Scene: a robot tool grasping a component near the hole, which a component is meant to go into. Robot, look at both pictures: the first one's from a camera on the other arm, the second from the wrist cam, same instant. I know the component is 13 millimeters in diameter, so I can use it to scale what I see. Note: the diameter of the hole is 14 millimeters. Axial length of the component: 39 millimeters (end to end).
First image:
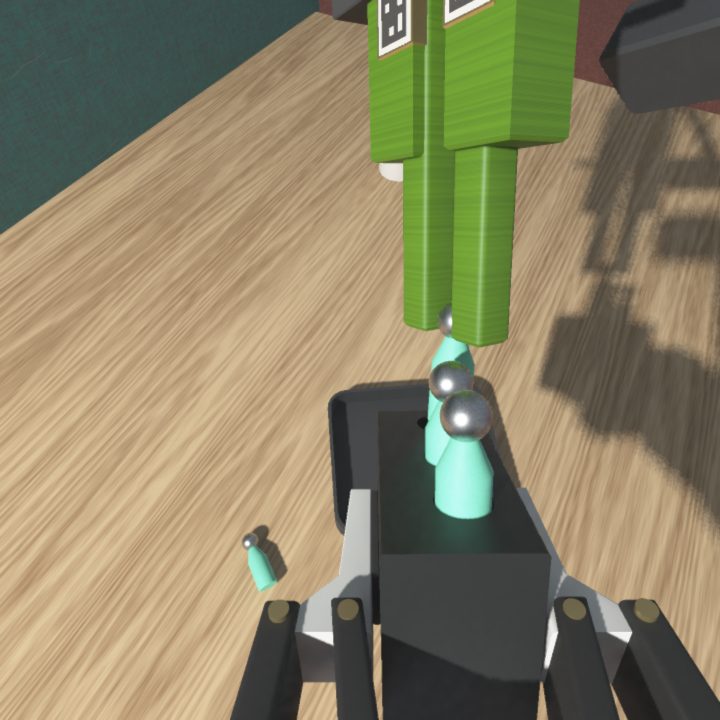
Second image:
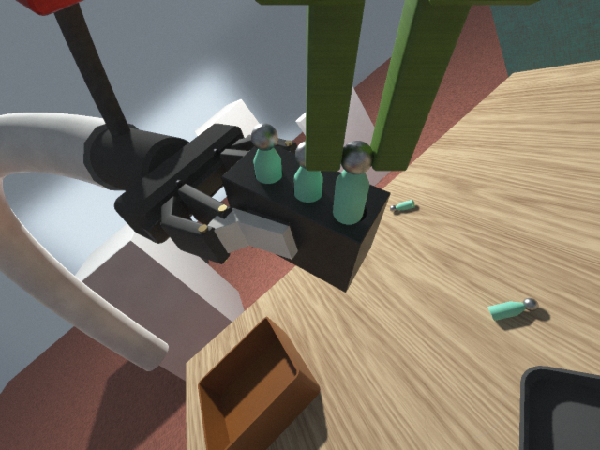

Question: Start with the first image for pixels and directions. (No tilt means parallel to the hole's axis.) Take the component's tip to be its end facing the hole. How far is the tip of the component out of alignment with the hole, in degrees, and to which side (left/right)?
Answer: 3 degrees, left
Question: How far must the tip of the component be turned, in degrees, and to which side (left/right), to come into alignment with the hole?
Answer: 3 degrees, right
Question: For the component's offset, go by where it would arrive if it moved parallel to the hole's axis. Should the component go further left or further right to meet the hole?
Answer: left
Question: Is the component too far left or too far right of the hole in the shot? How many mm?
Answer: Right, 3 mm
